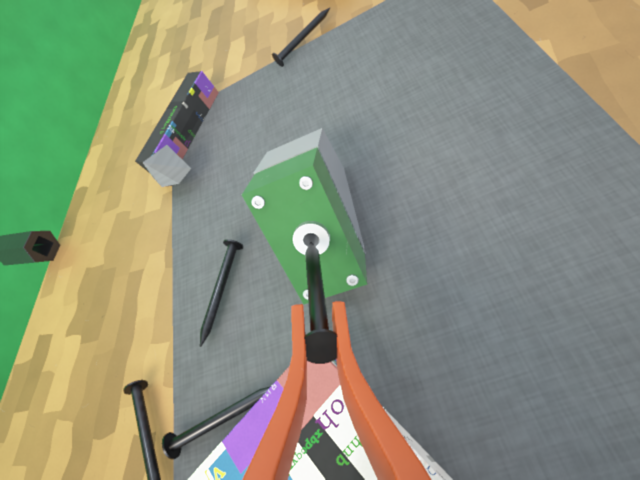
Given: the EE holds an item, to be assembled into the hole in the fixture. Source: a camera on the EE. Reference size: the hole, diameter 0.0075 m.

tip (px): [311, 242]
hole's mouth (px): [311, 240]
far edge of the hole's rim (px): [309, 247]
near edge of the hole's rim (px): [312, 232]
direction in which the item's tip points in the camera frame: [-0.07, -0.48, 0.88]
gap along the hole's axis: 1.8 mm
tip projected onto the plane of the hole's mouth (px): [311, 240]
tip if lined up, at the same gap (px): [310, 242]

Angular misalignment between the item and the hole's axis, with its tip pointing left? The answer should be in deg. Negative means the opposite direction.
+7

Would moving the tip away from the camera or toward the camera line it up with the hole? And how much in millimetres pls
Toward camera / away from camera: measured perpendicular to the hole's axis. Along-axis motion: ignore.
toward, 0.2 mm
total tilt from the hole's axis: 7 deg
